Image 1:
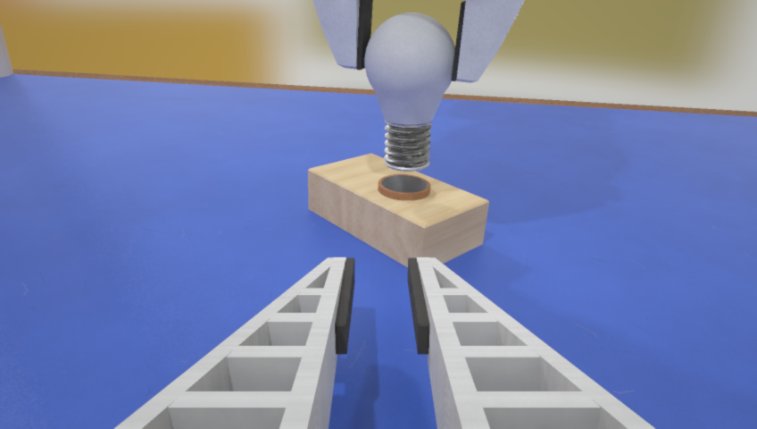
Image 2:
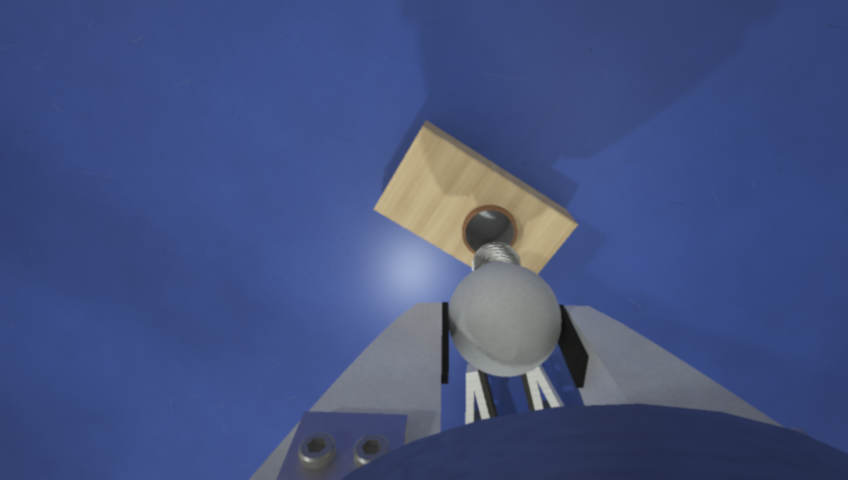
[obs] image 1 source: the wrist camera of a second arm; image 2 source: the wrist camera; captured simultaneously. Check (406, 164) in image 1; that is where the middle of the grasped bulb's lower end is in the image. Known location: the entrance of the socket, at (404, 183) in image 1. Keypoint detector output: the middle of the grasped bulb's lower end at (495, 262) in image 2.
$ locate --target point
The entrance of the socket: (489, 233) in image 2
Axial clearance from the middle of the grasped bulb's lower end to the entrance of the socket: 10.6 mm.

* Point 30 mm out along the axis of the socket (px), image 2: (497, 268)
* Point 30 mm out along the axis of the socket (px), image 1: (410, 106)
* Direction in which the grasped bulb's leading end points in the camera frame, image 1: [-0.01, 0.90, 0.43]
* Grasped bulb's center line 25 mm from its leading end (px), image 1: (409, 95)
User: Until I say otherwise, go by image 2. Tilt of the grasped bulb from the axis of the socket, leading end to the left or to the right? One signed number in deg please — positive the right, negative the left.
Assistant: 2
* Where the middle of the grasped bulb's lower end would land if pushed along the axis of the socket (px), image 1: (404, 190)
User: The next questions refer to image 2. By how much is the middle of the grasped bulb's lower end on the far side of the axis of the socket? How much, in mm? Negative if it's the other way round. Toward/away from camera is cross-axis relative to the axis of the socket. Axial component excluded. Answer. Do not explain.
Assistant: 7.3
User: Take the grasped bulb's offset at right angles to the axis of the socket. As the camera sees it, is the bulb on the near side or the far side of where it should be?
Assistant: the far side
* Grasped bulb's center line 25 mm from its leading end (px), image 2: (500, 298)
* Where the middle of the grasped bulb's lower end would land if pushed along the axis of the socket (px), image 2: (493, 250)
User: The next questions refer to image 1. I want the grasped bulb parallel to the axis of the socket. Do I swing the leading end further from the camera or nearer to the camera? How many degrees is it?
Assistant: 0°
